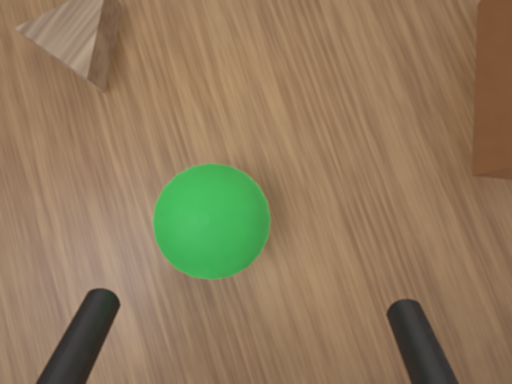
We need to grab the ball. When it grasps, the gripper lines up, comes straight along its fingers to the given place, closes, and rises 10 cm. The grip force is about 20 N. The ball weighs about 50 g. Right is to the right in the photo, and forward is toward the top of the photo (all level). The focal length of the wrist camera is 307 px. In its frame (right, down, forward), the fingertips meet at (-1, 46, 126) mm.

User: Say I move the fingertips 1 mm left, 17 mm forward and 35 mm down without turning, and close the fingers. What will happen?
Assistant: A finger catches its edge, and pushes it aside.
